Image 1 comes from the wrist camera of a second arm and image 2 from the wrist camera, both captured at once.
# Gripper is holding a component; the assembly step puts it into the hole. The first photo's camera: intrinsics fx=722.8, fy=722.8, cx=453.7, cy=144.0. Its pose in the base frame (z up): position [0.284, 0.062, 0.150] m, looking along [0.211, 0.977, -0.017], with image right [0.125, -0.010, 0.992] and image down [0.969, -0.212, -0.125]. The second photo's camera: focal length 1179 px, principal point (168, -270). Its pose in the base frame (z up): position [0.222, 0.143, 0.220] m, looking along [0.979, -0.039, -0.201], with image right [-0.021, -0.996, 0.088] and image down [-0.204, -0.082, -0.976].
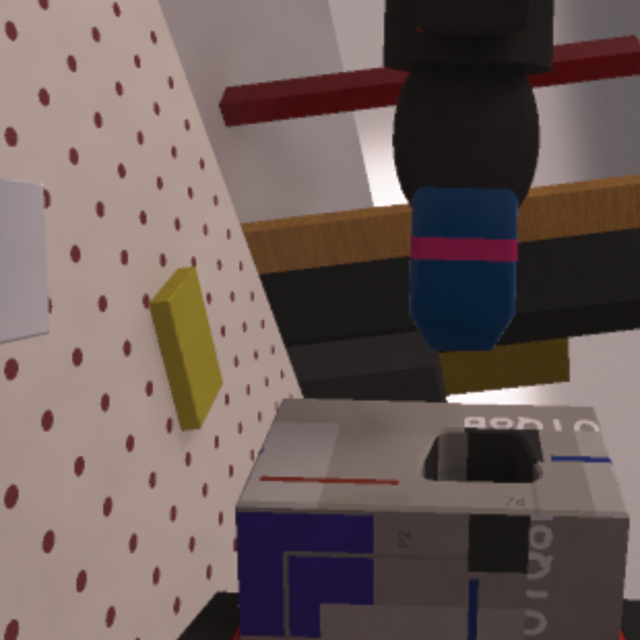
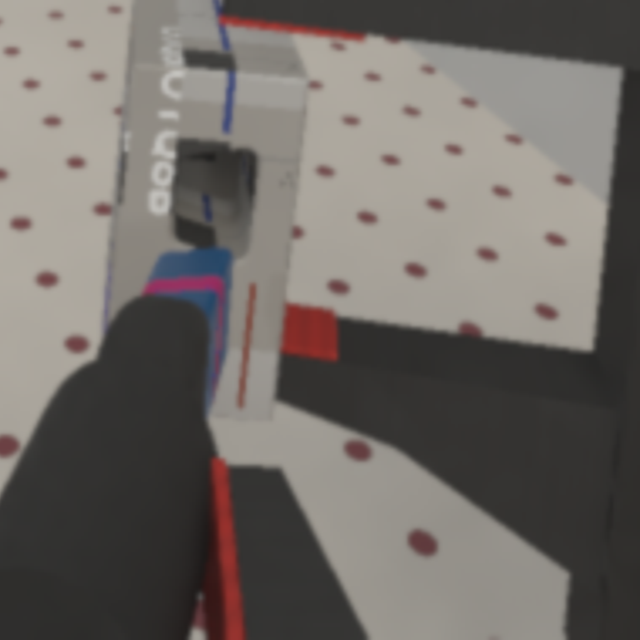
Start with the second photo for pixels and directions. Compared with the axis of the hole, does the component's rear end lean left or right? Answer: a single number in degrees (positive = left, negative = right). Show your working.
Tip at (199, 280)
30 mm back along its center line: (122, 487)
If it were straight, that would be at (220, 503)
The difference has a component of 96.3 px left
At about 14.37 px/mm, that's 96.3 / 14.37 = 6.7 mm
Its rear end leans asin(6.7 / 30) = 13° that way, so its tip points right
Answer: 13
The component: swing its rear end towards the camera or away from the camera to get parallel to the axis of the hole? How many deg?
away, 3°
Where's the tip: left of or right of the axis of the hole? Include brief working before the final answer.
Tip at (199, 280), hole at (214, 203)
Gap along the axis ≈ 11.3 mm
Pushed straight in, it lands at (194, 224)
Its miss has a component of 22.1 px left
Scale that way ≈ 9.58 px/mm
Offset = 22.1 / 9.58 = 2.3 mm
Answer: left
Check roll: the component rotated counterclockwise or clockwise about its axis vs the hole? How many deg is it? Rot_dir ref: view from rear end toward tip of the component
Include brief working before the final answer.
Across its tip, its midline runs from (177, 276) to (221, 283)
Matched to the hole, that would run from (177, 275) to (221, 284)
So it's rolled about 2° counterclockwise
Answer: counterclockwise, 2°
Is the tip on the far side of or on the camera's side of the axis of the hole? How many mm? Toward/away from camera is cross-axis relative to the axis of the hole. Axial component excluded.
far side, 1.9 mm
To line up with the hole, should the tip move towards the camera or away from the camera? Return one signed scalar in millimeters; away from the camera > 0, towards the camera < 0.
-1.9
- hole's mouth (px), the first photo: (479, 453)
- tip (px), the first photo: (459, 345)
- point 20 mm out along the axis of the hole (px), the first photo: (485, 274)
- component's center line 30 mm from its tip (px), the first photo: (467, 59)
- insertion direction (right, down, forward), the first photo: [-0.03, 0.98, 0.20]
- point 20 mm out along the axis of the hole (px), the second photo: (228, 307)
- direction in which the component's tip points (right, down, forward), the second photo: [0.21, -0.03, 0.98]
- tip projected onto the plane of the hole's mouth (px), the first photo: (456, 442)
